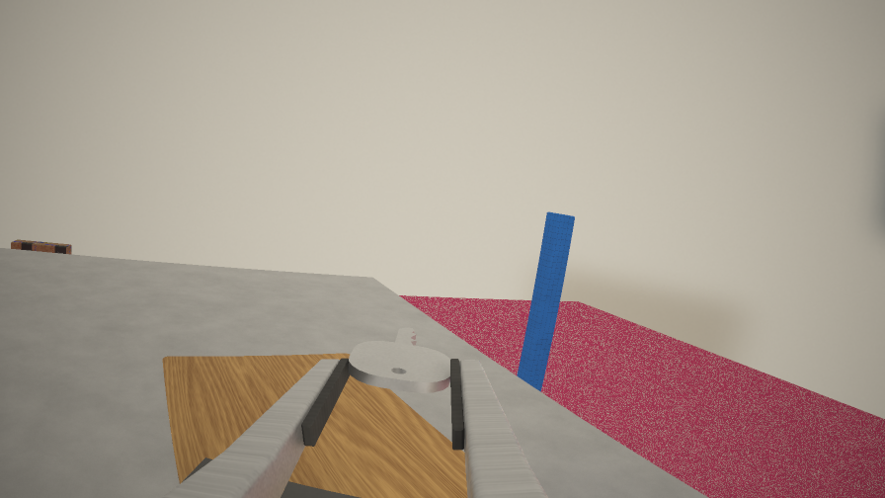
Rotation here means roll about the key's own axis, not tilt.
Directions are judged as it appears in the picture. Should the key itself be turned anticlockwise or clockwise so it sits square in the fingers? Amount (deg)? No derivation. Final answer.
Anticlockwise, 9 deg

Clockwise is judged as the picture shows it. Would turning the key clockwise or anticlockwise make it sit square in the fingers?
Anticlockwise

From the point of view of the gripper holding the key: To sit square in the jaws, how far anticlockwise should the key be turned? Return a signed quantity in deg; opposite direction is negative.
9
